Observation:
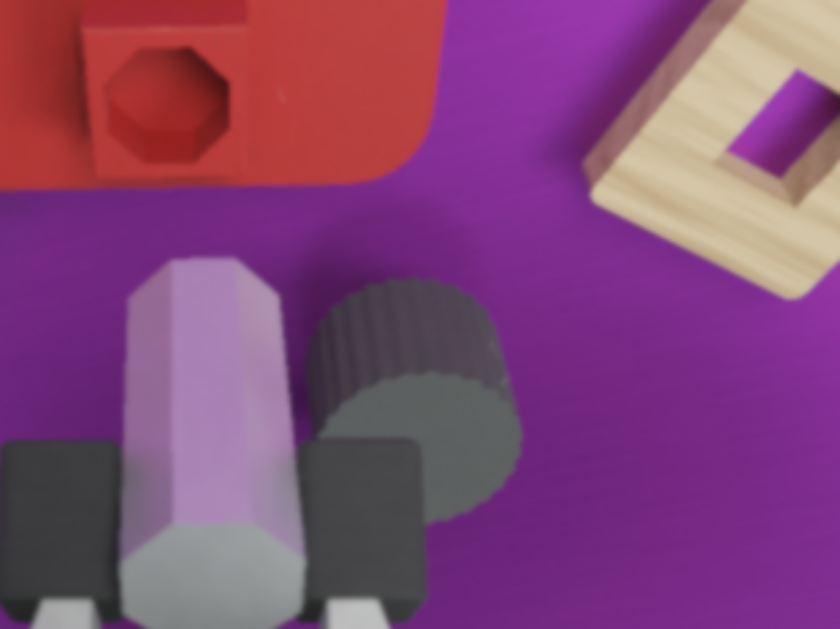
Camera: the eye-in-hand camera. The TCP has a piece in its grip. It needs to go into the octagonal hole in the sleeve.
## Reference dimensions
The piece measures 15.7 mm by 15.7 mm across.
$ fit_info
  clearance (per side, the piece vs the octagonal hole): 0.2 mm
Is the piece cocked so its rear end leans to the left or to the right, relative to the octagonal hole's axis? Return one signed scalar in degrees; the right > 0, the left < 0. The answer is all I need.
1
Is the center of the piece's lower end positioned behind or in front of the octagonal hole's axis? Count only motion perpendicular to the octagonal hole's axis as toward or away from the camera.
Behind
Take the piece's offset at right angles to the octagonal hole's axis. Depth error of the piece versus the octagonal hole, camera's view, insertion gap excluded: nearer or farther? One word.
farther
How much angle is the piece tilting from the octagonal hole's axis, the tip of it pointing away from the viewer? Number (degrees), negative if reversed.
1
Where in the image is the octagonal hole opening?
[167, 107]
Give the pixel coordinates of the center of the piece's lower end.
[203, 322]
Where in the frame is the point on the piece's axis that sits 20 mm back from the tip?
[207, 446]
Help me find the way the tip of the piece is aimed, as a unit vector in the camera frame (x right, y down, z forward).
[-0.01, -0.72, 0.69]
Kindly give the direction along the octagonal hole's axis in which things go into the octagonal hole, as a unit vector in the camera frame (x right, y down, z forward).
[0.00, -0.73, 0.68]
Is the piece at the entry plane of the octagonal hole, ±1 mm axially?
No
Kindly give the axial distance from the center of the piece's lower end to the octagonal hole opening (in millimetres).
43
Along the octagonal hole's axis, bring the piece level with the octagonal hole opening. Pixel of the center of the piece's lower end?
[201, 119]
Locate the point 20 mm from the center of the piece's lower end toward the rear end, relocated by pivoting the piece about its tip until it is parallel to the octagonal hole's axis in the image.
[204, 448]
